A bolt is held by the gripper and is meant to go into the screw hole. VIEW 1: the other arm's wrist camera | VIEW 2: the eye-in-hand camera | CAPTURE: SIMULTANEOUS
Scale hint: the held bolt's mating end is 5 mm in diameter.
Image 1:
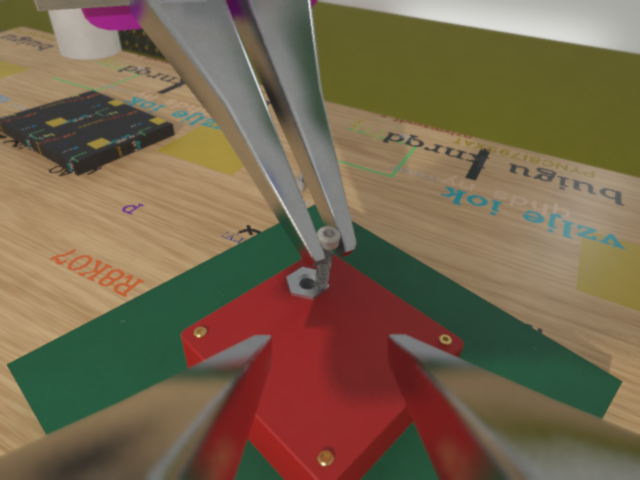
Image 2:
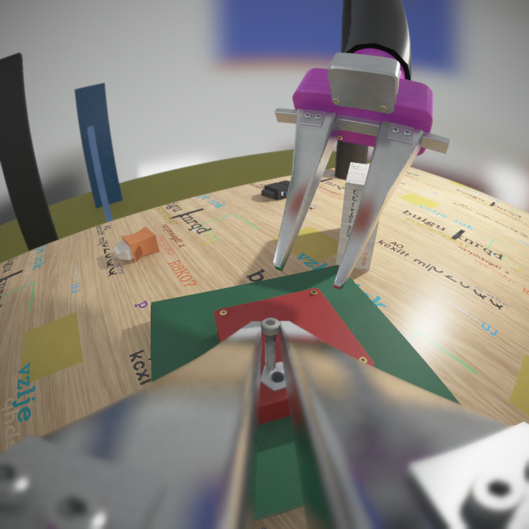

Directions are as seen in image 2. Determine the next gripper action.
Tilt the bolt's rear end 8° toward the viewer, pivoting on its tip. Shift the bolt 3.5 mm to the right and 4.2 mm toward the viewer. Then push it straight in.
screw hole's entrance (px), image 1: [307, 281]
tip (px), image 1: [320, 284]
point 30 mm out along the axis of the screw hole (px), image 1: [310, 217]
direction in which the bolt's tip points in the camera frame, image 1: [-0.10, 0.70, 0.71]
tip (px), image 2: [270, 367]
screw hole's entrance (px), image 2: [277, 375]
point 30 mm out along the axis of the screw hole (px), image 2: [278, 332]
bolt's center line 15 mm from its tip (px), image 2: [270, 344]
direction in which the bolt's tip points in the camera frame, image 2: [0.01, 0.90, 0.43]
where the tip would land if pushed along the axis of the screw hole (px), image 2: [270, 368]
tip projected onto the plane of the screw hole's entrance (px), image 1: [320, 286]
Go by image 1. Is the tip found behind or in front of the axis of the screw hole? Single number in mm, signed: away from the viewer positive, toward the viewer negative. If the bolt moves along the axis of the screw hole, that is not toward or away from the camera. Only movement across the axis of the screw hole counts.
-2.1
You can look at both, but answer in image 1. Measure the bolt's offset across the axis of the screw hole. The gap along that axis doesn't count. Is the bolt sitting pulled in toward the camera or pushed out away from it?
Pulled in toward the camera, 2.1 mm.
